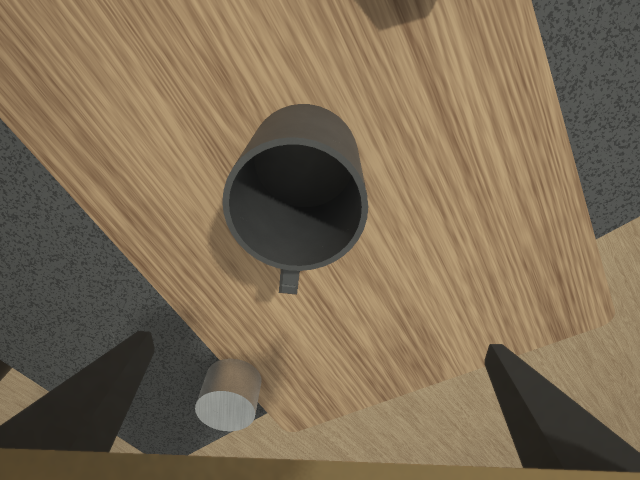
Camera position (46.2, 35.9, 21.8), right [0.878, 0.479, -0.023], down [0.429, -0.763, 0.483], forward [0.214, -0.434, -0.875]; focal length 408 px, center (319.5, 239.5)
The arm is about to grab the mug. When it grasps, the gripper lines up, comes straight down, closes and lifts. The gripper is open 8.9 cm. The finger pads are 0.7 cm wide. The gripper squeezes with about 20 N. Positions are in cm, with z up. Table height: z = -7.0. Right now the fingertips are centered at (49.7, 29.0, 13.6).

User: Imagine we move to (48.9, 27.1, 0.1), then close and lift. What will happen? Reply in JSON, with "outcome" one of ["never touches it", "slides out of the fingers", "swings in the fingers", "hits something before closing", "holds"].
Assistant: {"outcome": "holds"}

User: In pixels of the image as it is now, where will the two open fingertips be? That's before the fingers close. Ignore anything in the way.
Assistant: (219, 191) and (374, 196)

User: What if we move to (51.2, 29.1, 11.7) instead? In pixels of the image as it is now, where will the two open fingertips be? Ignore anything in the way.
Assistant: (222, 312) and (506, 322)

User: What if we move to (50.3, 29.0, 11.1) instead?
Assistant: (199, 293) and (475, 303)

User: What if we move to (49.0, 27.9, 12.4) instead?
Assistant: (133, 327) and (429, 338)

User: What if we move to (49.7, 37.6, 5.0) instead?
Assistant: (315, 17) and (563, 24)

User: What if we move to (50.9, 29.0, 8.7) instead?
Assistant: (233, 261) and (468, 269)

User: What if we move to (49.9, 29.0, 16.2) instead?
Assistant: (115, 429) and (536, 445)

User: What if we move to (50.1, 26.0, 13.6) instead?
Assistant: (136, 409) and (432, 420)

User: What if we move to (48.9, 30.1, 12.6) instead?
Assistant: (150, 276) and (477, 287)
